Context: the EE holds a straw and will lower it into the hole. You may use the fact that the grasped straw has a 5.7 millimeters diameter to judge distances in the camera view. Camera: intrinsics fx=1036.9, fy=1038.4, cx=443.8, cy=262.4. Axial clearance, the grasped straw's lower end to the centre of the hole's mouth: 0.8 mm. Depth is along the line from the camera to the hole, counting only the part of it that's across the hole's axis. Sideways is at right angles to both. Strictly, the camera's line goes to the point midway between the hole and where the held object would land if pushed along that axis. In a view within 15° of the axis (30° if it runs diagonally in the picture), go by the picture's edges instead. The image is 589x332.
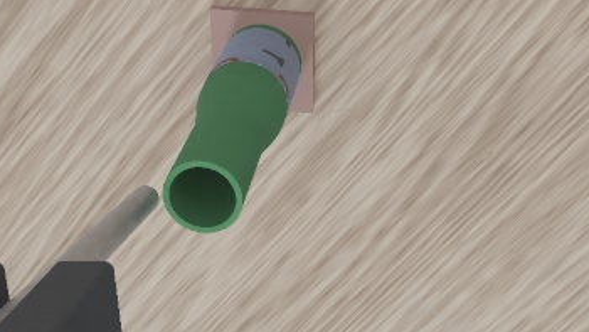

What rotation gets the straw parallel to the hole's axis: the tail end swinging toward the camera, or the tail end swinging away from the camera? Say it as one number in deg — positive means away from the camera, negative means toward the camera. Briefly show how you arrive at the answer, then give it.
If it were straight, the straw would be seen about 30° from end-on
It's seen about 16° from end-on
Its tail end leans 30 - 16 = 14° toward the camera, so its tip points away from the camera
Answer: 14
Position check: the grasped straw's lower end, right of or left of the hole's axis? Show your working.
Tip at (145, 198), hole at (202, 197)
Gap along the axis ≈ 0.8 mm
Pushed straight in, it lands at (146, 196)
Its miss has a component of 50.5 px left
Scale that way ≈ 4.89 px/mm
Offset = 50.5 / 4.89 = 10.3 mm
Answer: Left
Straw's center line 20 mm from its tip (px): (124, 219)
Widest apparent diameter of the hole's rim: 69 px
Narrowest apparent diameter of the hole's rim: 59 px
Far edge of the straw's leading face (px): (139, 210)
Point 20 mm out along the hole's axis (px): (182, 242)
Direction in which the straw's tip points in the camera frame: [-0.07, -0.26, 0.96]
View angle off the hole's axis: 28°
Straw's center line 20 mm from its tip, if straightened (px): (120, 243)
